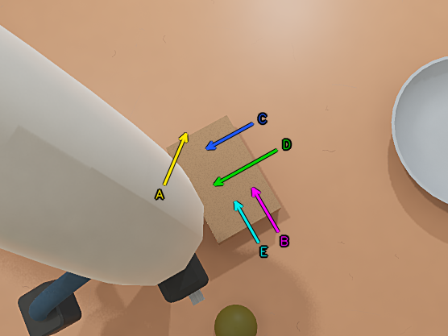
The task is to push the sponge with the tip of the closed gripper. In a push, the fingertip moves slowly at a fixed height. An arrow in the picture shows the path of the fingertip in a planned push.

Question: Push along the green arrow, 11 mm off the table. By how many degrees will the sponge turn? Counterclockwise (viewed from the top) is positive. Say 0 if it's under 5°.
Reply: 0
